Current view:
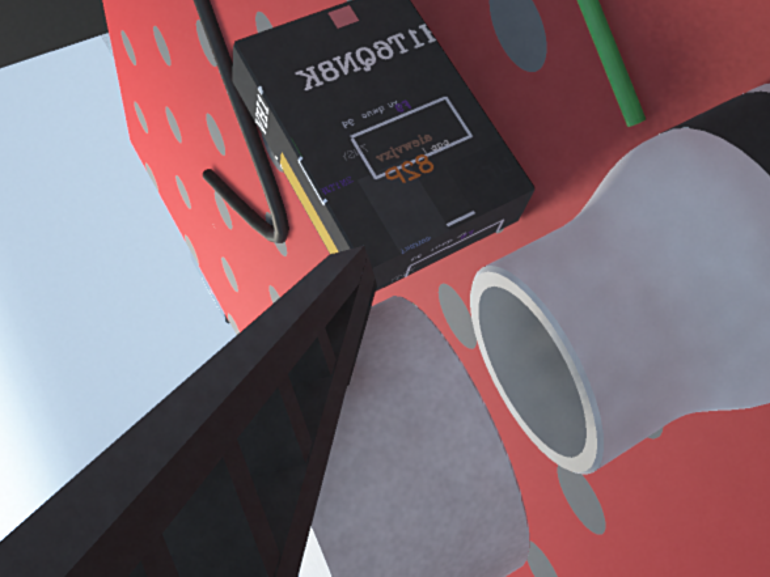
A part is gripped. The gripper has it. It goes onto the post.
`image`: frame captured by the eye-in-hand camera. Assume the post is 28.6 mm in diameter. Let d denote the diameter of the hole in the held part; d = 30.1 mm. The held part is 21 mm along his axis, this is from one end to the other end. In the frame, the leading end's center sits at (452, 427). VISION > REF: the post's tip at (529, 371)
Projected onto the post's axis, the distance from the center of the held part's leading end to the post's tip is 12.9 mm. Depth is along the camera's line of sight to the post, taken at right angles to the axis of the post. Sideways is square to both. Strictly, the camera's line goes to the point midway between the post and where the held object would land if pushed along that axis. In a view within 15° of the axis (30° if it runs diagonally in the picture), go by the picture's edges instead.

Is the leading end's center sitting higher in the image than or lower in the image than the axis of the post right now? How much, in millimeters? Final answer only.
lower, 1 mm
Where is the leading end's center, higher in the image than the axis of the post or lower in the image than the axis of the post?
lower
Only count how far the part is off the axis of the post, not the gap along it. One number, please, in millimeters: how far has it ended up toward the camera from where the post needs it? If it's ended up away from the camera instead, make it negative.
+2 mm
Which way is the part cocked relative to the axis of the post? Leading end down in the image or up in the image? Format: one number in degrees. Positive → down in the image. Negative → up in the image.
2
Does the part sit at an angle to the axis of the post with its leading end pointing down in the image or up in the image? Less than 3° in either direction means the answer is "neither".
neither
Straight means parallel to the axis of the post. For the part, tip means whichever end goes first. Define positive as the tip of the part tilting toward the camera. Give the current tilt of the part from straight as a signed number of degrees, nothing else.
3
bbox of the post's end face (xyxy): [470, 272, 596, 471]
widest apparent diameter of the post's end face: 222 px
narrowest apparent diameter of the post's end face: 80 px
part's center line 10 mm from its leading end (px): (377, 469)
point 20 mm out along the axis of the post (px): (391, 450)
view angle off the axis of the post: 69°
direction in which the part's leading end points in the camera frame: [0.84, -0.34, 0.42]
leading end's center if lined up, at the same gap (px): (443, 421)
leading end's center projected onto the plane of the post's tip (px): (540, 376)
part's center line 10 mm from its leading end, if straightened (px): (379, 470)
